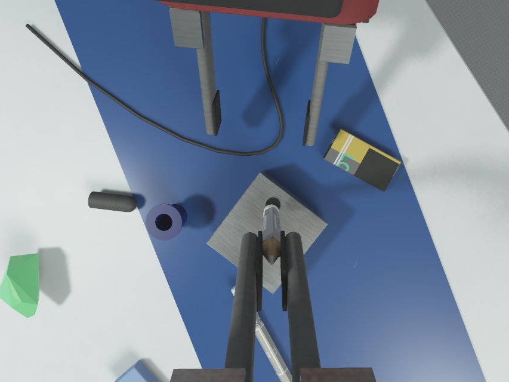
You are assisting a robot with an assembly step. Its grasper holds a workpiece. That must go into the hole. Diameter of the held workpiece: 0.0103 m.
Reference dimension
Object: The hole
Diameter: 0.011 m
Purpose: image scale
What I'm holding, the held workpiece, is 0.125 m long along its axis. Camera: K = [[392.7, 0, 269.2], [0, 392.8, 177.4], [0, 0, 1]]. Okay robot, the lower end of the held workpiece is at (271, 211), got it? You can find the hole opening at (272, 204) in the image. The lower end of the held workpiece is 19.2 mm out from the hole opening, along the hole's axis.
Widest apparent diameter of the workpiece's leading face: 12 px
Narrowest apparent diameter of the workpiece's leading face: 12 px
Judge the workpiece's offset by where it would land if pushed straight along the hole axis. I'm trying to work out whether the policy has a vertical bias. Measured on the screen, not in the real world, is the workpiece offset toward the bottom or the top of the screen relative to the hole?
Bottom
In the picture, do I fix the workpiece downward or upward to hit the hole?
Fix it upward in the picture.
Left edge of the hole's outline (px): (265, 204)
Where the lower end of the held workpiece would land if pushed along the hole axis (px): (272, 208)
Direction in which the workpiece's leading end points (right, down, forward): [0.00, -0.06, 1.00]
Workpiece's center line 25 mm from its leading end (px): (271, 217)
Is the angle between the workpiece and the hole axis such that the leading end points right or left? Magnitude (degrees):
Left, 2 degrees
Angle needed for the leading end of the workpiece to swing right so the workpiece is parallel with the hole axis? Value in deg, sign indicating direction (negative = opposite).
2
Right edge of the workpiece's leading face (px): (277, 211)
